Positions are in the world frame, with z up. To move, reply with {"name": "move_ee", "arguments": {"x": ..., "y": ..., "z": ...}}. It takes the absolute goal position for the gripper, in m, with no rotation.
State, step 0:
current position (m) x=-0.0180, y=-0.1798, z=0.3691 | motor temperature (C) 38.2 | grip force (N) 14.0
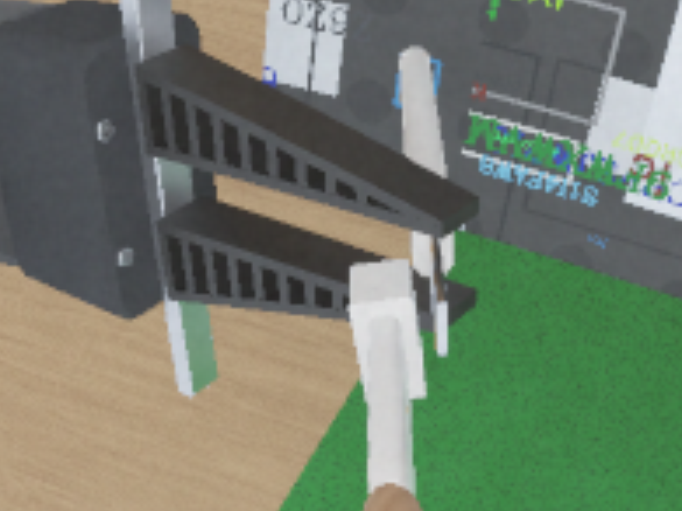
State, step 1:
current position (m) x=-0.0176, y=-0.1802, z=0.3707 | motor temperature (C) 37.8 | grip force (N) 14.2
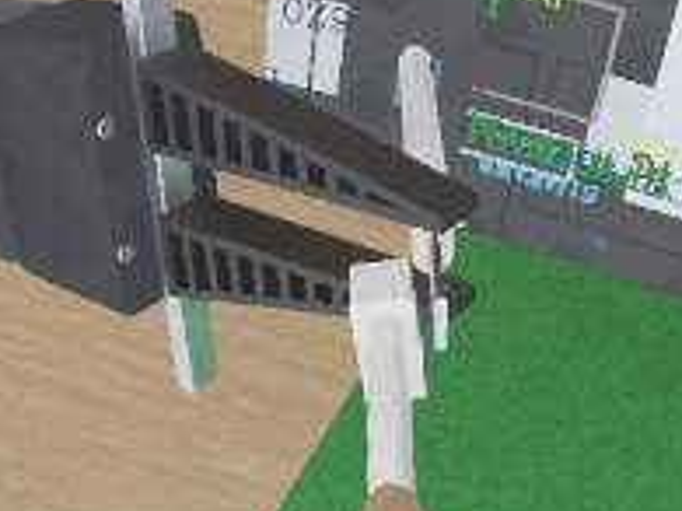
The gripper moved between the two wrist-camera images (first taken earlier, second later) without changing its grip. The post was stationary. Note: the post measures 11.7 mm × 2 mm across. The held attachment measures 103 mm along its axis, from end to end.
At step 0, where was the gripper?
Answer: x=-0.0180, y=-0.1798, z=0.3691
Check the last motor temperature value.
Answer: 37.8 C
